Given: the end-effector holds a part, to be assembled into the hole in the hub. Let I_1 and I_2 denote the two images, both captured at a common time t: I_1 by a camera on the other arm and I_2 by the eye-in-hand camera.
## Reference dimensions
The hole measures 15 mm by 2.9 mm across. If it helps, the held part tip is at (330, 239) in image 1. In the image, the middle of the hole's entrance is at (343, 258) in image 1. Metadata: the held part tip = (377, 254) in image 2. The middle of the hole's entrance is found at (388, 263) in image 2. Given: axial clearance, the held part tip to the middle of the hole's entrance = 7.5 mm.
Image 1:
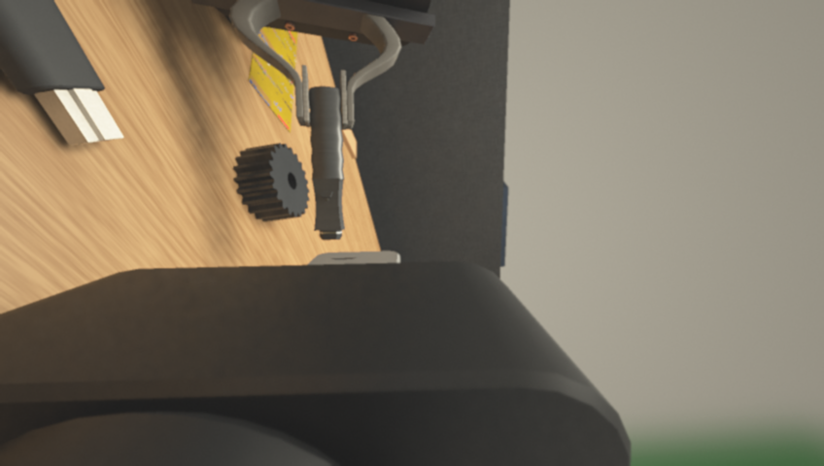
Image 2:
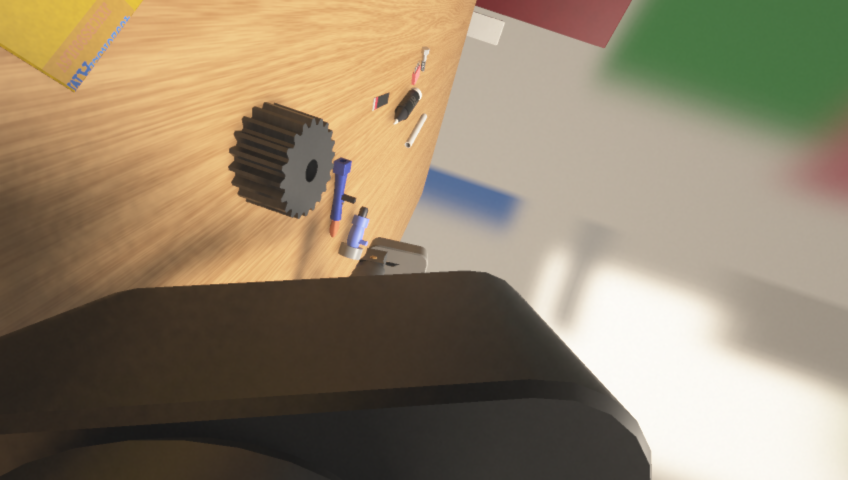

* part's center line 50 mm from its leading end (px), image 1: (326, 142)
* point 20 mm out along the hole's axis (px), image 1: (340, 218)
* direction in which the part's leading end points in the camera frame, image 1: [0.02, 1.00, 0.07]
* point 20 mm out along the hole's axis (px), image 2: (384, 277)
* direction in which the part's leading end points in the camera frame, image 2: [-0.04, -0.22, 0.98]
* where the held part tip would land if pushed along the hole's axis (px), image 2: (378, 250)
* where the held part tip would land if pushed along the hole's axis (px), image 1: (331, 253)
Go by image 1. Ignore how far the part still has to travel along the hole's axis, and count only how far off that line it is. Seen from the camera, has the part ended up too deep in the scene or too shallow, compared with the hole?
Too deep
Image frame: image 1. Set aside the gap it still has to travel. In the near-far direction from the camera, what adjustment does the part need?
Move it nearer the camera.
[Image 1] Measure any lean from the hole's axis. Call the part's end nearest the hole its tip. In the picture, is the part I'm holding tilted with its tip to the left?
Yes
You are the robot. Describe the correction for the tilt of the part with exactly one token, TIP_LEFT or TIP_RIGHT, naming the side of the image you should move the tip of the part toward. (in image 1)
TIP_RIGHT
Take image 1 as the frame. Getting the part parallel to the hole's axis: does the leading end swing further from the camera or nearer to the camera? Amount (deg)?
further, 8 deg
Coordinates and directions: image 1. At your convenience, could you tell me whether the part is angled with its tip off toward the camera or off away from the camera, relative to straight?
Toward
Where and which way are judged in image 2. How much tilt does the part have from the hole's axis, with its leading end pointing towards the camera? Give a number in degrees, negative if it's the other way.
-9
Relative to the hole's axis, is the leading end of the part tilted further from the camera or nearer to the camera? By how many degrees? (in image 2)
further, 9 deg
